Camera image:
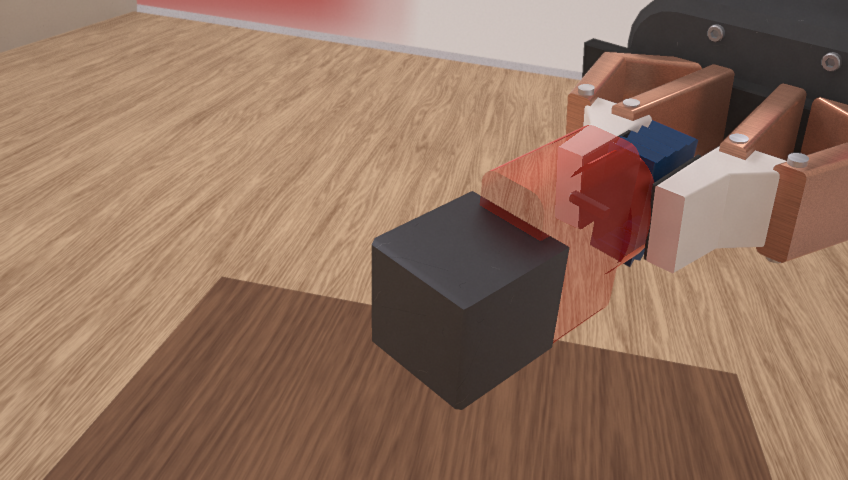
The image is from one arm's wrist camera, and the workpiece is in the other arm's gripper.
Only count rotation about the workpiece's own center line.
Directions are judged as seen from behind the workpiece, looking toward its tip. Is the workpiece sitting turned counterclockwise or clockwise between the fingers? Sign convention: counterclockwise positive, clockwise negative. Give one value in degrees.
4

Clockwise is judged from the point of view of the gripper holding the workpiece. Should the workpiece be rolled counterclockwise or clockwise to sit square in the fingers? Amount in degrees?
Clockwise, 4°

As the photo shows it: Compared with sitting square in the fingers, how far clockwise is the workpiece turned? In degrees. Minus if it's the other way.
4

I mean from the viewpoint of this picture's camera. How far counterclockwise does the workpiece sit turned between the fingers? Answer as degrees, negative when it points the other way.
-4
